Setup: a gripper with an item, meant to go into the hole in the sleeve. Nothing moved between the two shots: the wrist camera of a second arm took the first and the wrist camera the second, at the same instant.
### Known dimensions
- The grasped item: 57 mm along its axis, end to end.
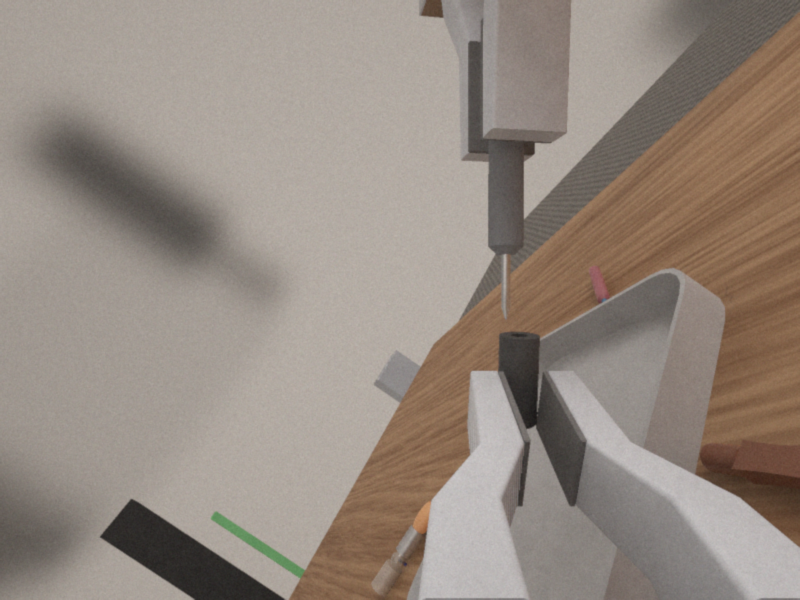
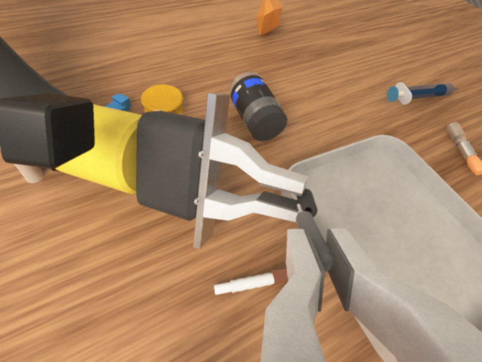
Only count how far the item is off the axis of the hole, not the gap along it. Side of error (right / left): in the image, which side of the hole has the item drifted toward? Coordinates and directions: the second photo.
Left

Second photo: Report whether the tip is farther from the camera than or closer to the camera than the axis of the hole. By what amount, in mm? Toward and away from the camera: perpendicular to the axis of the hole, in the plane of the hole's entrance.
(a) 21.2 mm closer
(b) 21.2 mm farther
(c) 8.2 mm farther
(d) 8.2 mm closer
d

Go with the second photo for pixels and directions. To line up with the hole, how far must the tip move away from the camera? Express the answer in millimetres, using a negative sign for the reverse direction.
8.2

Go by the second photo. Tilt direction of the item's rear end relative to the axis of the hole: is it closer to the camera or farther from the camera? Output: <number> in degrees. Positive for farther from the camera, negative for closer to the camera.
2.6

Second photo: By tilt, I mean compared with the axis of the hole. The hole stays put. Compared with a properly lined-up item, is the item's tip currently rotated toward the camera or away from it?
The tip is rotated 2.6° toward the camera.

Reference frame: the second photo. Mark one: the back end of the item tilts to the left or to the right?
right

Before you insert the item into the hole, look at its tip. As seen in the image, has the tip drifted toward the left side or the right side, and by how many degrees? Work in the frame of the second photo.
The left side, 6.1 degrees
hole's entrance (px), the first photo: (519, 335)
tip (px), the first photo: (505, 319)
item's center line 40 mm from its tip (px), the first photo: (506, 156)
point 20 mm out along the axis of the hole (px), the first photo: (521, 259)
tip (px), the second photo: (297, 203)
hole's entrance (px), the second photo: (308, 210)
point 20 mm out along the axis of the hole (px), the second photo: (312, 226)
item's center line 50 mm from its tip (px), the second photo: (320, 255)
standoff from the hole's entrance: 5.5 mm
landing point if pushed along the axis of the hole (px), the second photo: (296, 199)
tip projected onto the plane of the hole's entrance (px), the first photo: (505, 341)

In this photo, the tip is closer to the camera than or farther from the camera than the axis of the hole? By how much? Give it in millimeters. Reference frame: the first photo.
closer, 9.1 mm

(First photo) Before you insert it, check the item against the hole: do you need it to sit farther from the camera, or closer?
Farther
